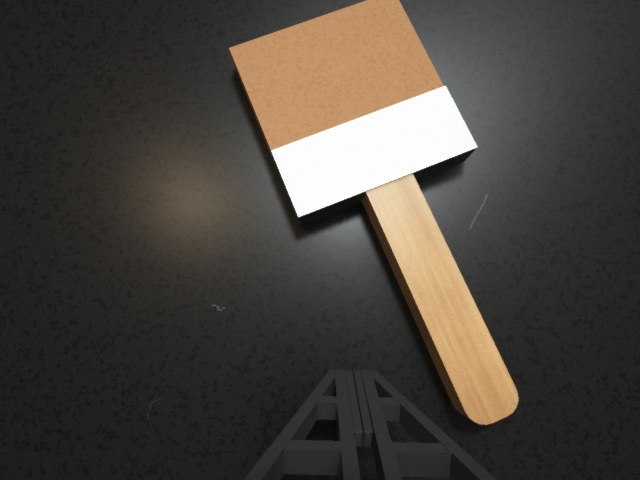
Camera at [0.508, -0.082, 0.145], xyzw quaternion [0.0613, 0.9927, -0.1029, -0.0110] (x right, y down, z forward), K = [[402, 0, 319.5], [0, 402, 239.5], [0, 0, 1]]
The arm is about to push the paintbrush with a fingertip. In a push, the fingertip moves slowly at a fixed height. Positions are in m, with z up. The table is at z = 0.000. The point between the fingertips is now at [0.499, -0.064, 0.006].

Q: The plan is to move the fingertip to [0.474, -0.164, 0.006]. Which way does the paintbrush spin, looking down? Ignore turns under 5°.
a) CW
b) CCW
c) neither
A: c

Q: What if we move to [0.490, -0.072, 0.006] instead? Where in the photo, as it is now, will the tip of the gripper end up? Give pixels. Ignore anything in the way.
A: [373, 347]

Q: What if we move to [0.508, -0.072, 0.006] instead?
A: [319, 355]
